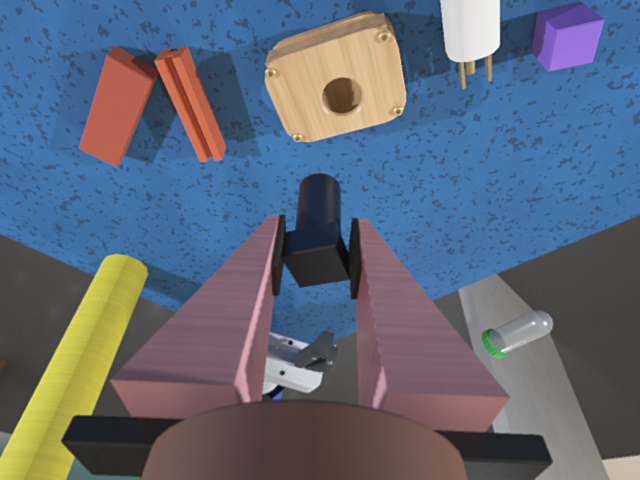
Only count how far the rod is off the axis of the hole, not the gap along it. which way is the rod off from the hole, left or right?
left

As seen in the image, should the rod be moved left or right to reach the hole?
Right

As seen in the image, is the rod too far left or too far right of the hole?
Too far left

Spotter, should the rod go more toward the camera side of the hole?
Yes
